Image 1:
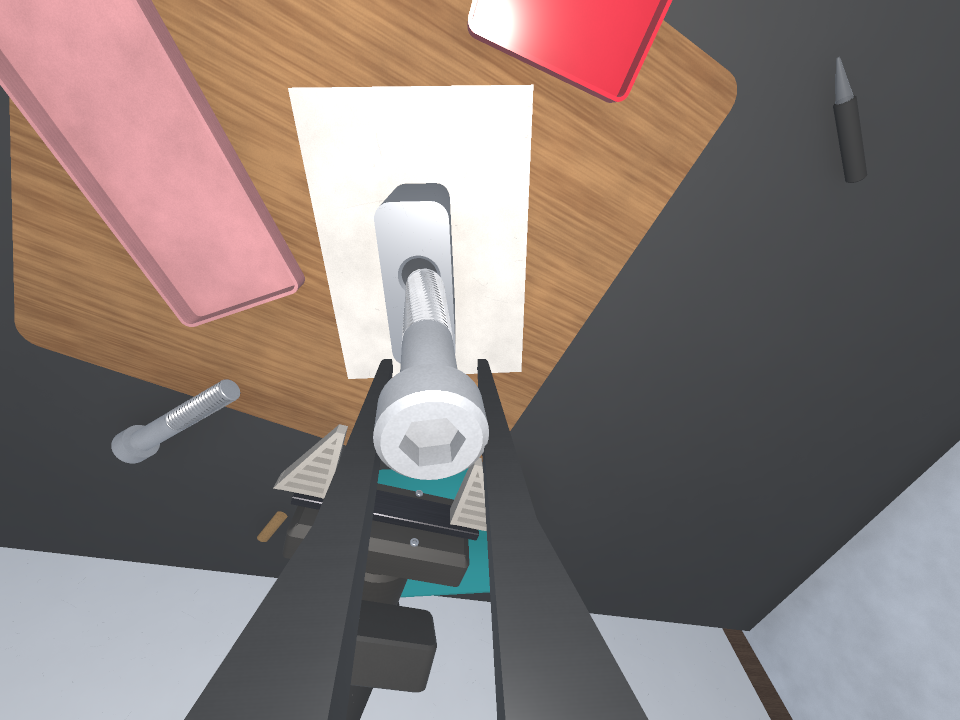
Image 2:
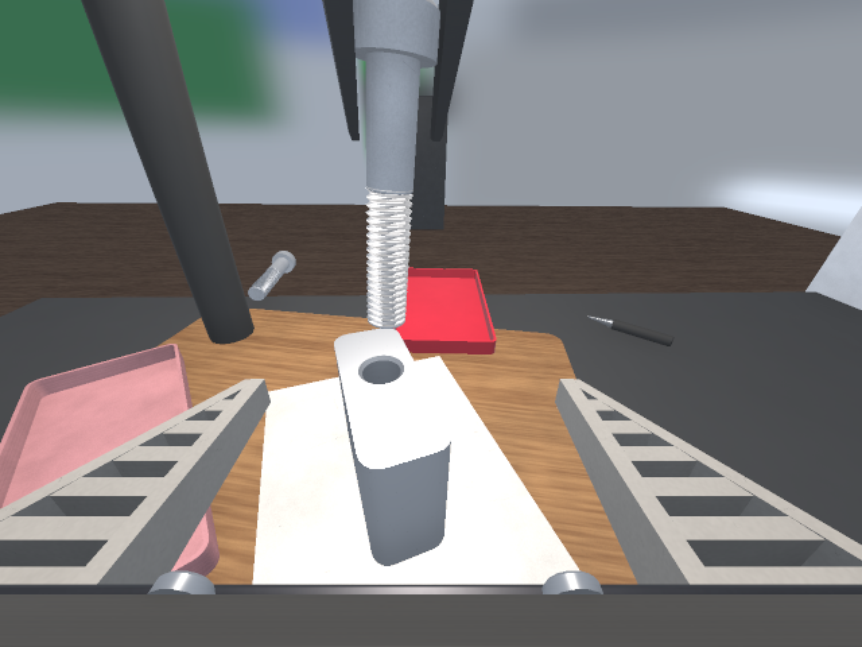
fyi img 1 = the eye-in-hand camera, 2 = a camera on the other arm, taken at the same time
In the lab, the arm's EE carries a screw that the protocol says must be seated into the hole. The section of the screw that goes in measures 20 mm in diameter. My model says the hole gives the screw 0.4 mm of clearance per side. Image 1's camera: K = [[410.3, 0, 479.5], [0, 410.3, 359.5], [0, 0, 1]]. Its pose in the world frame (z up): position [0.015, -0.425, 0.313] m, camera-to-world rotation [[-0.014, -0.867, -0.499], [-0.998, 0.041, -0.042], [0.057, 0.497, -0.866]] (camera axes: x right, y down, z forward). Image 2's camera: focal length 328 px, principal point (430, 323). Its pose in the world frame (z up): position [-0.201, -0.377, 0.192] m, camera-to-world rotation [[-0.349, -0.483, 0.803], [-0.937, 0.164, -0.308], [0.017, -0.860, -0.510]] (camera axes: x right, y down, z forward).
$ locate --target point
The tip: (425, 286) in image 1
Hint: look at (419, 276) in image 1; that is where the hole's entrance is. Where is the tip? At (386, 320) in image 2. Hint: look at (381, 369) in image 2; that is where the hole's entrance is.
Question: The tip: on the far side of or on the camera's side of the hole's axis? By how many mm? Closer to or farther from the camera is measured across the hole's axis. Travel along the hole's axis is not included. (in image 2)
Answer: 4.8 mm to the far side
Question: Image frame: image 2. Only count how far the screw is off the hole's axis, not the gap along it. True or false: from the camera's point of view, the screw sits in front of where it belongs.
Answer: False
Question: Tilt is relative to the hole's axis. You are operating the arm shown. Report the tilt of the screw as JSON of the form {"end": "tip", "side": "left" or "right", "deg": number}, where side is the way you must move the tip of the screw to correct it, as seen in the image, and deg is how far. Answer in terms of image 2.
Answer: {"end": "tip", "side": "right", "deg": 4}
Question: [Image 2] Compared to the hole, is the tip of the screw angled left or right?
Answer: Left.
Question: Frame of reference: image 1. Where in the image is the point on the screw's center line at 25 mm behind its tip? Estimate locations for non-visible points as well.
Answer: (425, 304)
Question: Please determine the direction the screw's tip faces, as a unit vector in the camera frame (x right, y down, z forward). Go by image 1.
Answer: [-0.13, -0.50, 0.86]
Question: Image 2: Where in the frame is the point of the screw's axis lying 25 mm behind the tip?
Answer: (387, 274)
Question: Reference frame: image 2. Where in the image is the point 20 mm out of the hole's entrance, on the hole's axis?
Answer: (379, 338)
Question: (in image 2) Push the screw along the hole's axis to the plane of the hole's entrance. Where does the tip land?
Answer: (389, 363)
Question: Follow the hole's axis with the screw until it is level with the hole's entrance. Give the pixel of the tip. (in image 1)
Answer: (427, 270)
